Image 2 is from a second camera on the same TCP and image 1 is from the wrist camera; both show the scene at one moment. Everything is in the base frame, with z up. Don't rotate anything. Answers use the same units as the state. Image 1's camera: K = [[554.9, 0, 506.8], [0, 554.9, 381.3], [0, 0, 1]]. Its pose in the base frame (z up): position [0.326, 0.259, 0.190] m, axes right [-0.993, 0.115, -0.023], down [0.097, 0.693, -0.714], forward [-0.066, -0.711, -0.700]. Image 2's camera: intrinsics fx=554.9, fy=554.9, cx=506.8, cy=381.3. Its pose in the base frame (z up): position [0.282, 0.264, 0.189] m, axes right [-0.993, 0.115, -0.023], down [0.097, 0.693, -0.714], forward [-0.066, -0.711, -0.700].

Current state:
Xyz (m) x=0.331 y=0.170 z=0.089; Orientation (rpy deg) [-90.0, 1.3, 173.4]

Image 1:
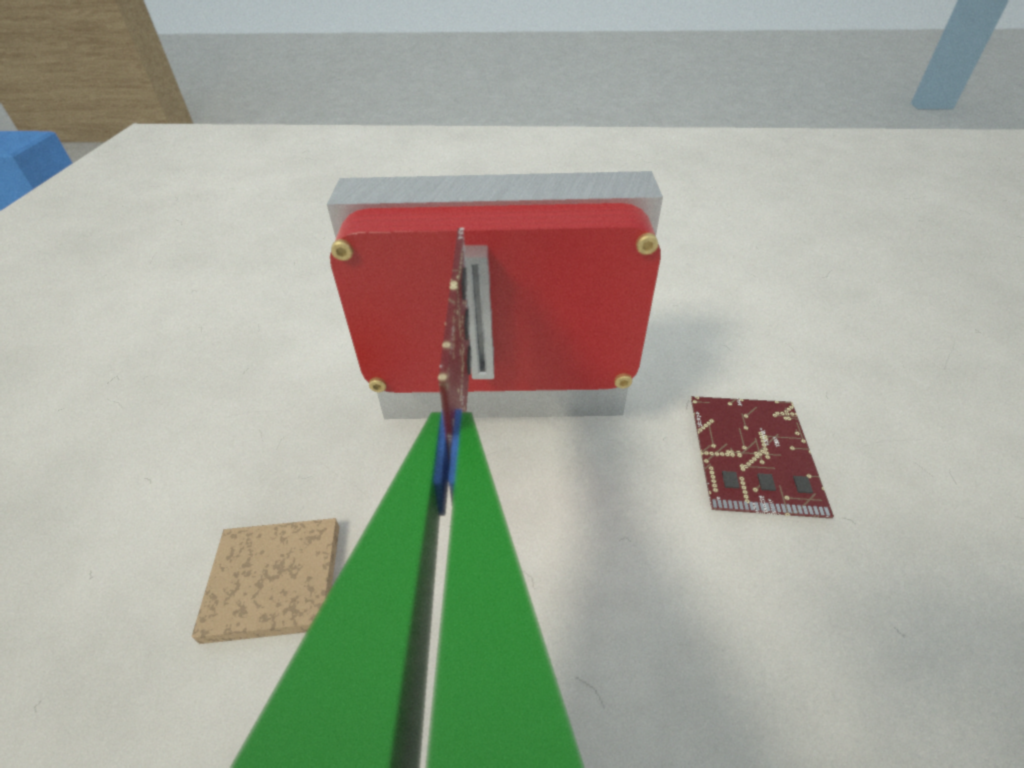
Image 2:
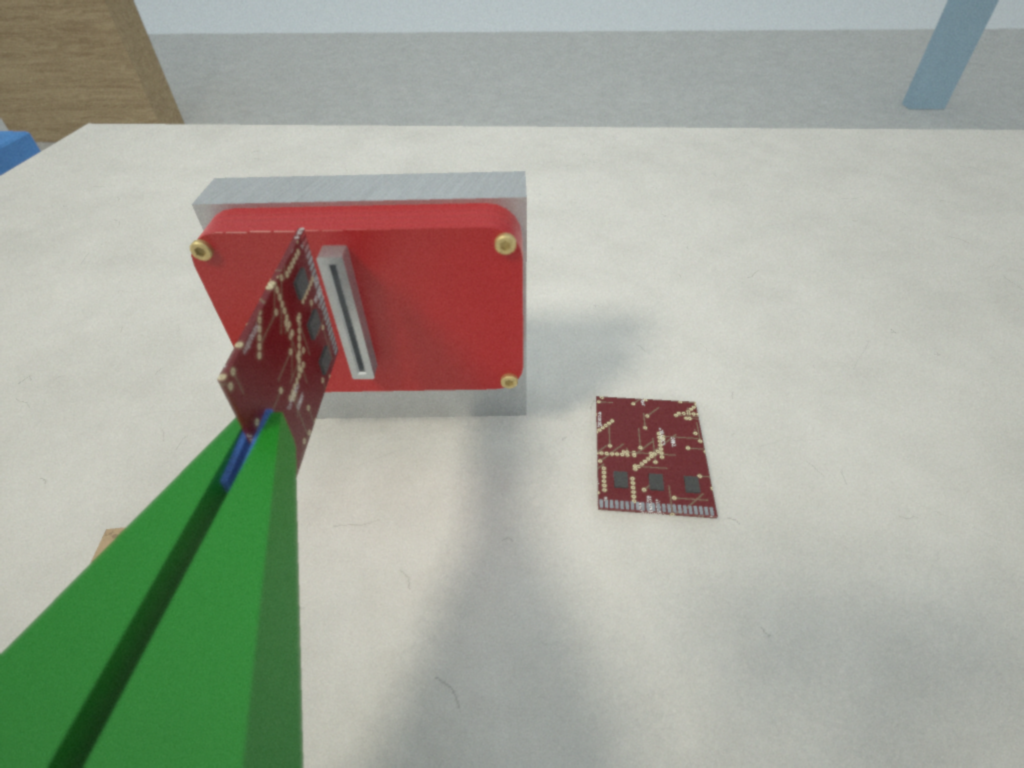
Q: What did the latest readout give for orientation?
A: [-90.0, 1.3, 173.4]
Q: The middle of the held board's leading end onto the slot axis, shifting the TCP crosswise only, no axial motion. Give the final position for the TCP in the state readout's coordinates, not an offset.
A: x=0.328 y=0.170 z=0.071
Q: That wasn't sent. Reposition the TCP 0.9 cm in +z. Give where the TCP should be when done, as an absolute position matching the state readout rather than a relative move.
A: x=0.331 y=0.170 z=0.098
